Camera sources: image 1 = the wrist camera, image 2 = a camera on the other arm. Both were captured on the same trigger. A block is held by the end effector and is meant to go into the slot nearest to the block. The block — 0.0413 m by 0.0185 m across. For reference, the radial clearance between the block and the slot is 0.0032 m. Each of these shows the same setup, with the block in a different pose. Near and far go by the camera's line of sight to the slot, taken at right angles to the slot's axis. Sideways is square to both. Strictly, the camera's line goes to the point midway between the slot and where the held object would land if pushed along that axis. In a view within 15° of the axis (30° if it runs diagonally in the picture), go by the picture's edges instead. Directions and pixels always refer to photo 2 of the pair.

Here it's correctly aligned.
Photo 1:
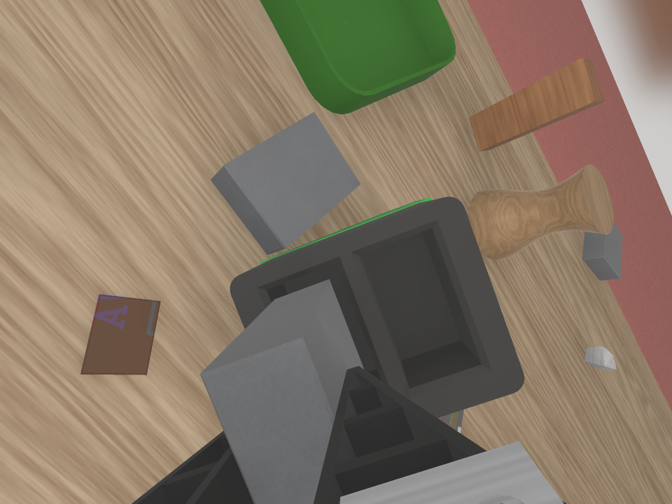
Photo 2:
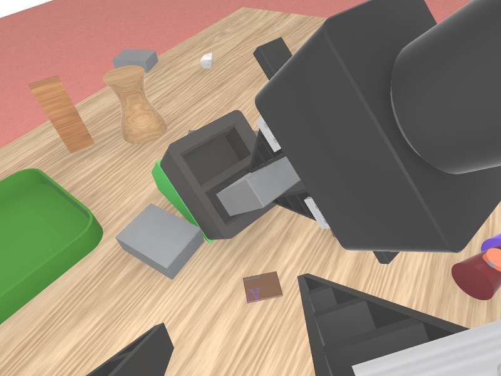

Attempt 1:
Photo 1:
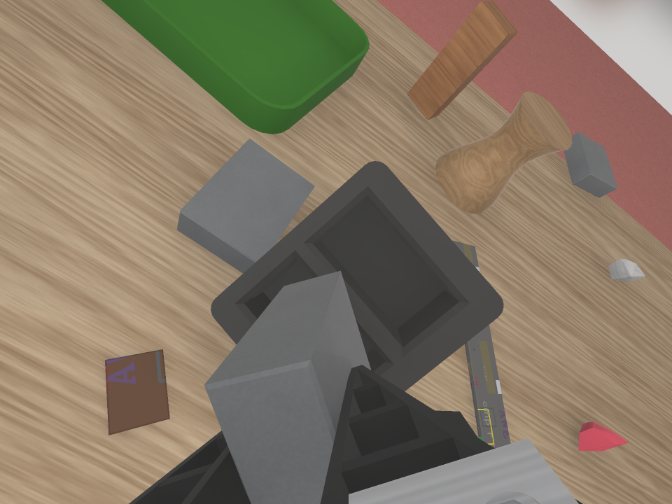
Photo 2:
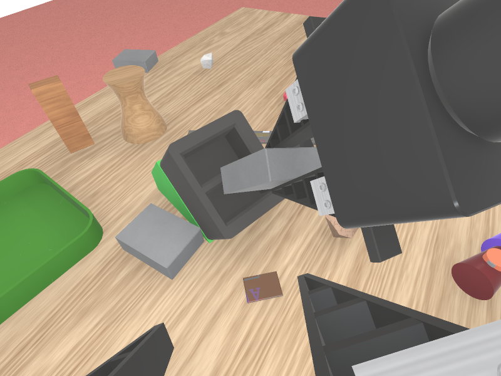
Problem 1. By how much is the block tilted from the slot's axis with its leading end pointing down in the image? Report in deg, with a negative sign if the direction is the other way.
-4.7
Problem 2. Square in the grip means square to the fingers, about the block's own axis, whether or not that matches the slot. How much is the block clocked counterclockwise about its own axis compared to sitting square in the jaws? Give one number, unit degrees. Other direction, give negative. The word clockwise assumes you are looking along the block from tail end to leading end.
-4.4
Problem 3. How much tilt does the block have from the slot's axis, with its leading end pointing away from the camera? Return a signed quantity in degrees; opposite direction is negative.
-6.3
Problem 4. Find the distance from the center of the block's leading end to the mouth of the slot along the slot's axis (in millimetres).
9 mm
